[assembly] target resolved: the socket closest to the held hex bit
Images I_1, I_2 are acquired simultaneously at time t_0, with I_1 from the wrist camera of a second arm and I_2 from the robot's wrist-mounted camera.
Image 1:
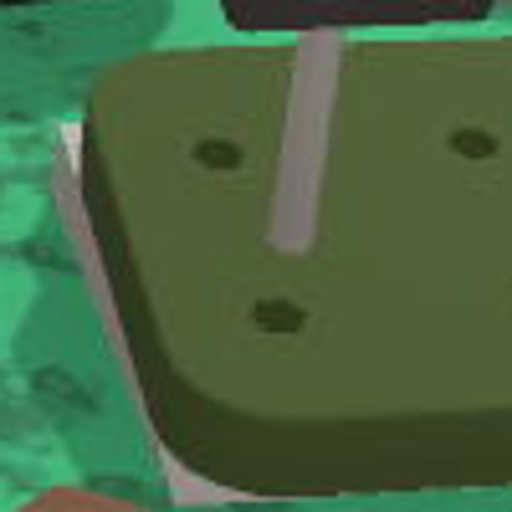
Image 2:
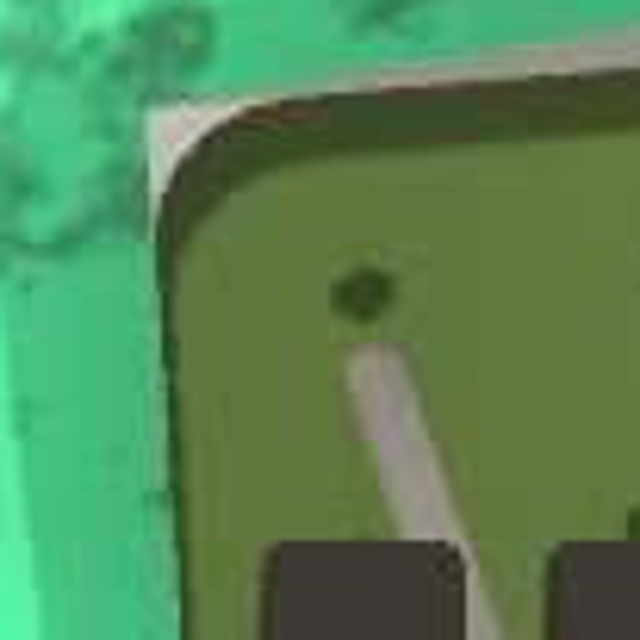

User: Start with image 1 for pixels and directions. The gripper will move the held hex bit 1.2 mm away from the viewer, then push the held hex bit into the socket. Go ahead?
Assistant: Yes. It's already straight, so go ahead.
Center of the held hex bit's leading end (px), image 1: (290, 242)
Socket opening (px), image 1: (277, 315)
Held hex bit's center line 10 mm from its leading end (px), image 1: (306, 138)
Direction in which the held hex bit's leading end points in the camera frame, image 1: [-0.08, 0.82, 0.57]
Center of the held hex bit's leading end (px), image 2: (371, 367)
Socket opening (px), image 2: (363, 296)
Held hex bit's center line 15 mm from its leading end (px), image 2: (425, 518)
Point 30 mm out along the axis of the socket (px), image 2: (473, 595)
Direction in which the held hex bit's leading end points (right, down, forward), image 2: [-0.22, -0.69, 0.69]
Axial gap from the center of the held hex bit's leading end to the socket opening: 8.2 mm
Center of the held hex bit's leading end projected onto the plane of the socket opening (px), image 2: (345, 294)
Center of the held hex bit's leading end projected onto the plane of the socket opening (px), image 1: (278, 325)
